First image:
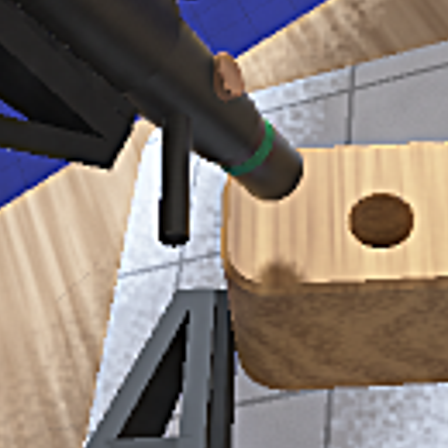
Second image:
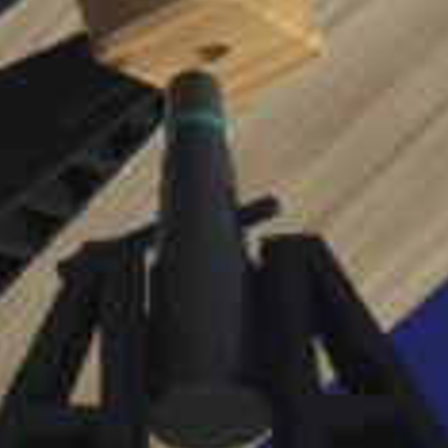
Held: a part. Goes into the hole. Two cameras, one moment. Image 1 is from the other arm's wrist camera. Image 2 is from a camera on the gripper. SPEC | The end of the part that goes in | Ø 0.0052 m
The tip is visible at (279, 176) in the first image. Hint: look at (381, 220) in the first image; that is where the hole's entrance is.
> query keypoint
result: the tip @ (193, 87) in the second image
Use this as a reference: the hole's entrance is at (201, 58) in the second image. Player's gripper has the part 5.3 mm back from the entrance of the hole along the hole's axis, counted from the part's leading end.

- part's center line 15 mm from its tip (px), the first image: (175, 82)
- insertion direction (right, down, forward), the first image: [0.02, 0.69, 0.72]
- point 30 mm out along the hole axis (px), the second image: (308, 361)
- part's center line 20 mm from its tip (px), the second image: (202, 268)
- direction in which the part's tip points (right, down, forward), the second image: [-0.04, -0.65, 0.76]
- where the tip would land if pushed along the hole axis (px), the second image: (175, 35)
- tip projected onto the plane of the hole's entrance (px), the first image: (283, 214)
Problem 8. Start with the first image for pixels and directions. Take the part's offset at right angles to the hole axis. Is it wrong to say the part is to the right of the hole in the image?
Yes
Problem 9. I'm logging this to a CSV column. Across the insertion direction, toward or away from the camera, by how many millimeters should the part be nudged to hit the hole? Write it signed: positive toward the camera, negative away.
1.4
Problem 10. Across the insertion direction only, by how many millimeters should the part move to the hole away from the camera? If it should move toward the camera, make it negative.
-1.4 mm
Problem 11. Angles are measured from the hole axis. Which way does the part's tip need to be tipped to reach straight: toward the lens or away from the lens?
Toward the lens, by 3°.
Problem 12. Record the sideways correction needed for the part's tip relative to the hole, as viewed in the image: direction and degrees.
Left, 28°
